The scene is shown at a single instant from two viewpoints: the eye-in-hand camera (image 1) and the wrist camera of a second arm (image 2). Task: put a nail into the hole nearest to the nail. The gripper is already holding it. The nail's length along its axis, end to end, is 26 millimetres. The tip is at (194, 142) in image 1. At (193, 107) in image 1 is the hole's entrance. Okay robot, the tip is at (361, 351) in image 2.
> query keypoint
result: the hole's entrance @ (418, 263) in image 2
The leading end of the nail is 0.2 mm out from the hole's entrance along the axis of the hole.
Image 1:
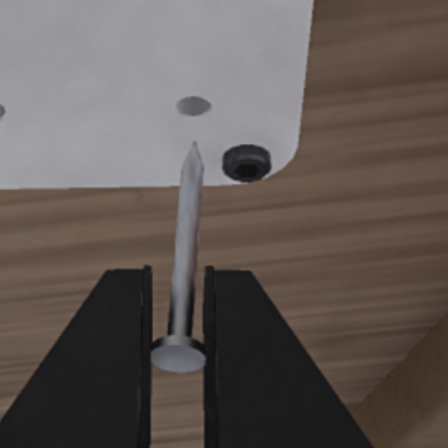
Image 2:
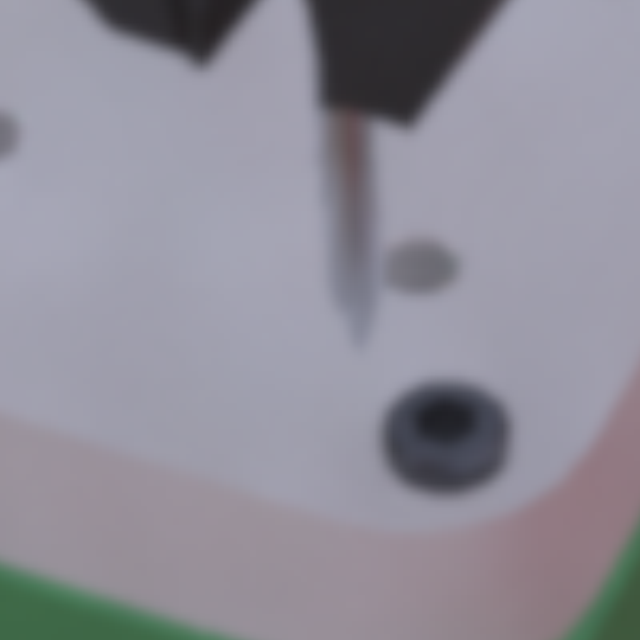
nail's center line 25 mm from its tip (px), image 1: (178, 347)
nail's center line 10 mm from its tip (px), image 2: (347, 165)
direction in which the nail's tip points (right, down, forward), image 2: [0.06, 0.74, 0.67]
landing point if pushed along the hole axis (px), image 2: (361, 354)
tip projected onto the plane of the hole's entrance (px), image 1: (194, 140)
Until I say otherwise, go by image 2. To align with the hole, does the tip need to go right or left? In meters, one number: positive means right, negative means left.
0.0026
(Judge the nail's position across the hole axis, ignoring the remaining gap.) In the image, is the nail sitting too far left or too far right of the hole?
Left
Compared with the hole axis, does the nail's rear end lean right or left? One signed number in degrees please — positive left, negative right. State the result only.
1
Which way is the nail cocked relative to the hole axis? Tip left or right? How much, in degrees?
right, 1 degree
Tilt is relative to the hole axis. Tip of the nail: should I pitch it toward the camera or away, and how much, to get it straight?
Away, 6°
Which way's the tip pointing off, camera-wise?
Toward the camera.
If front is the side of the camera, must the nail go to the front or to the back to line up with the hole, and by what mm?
To the back, 5.3 mm.
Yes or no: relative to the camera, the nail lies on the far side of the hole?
No
